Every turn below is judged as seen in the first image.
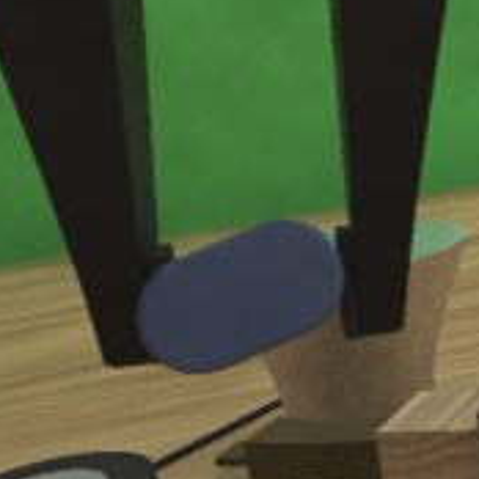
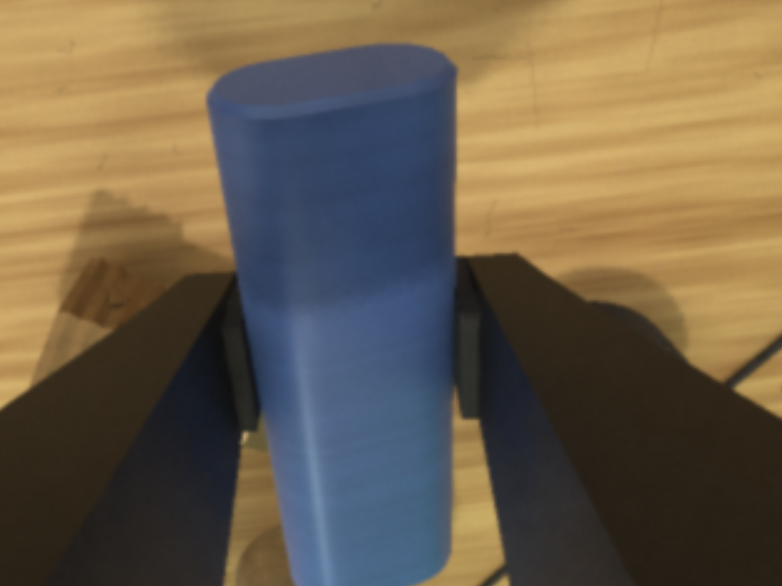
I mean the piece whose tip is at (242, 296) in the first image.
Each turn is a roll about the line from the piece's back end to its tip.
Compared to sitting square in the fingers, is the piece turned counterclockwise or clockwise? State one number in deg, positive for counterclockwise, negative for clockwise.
17
